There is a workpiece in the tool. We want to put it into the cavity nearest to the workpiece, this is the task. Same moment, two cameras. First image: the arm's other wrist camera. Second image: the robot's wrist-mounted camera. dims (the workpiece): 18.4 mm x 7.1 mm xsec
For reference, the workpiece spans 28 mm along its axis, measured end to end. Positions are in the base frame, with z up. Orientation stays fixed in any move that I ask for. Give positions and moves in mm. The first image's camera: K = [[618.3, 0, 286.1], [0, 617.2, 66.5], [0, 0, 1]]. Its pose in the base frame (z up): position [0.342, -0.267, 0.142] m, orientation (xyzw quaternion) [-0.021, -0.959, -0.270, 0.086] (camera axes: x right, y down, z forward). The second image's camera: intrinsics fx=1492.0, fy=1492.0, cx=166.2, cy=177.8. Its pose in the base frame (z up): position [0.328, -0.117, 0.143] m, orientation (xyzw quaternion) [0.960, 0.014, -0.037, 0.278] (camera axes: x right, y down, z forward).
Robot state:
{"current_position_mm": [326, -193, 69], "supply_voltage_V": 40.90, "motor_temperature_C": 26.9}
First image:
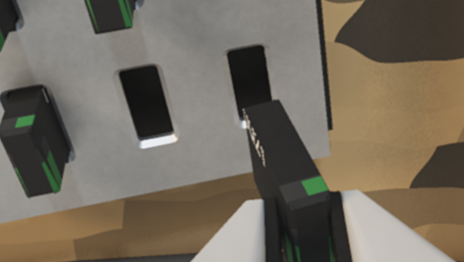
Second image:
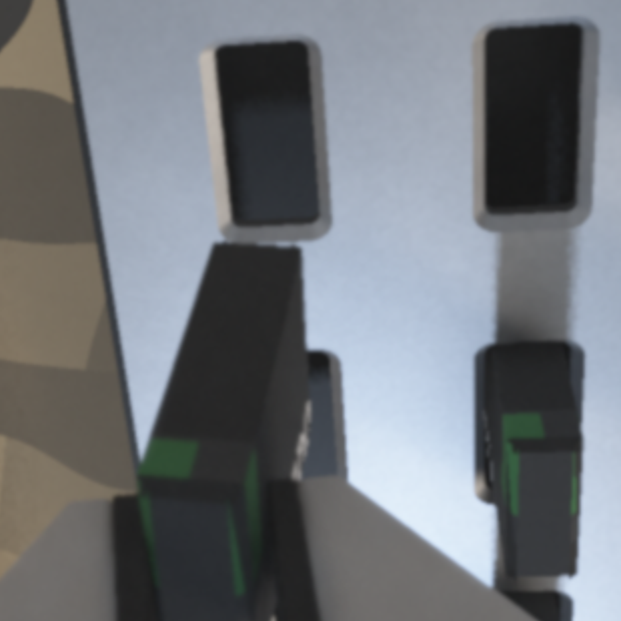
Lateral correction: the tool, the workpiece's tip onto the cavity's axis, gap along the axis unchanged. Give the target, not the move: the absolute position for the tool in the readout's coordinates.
[326, -190, 69]

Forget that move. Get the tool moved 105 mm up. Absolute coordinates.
[326, -193, 174]
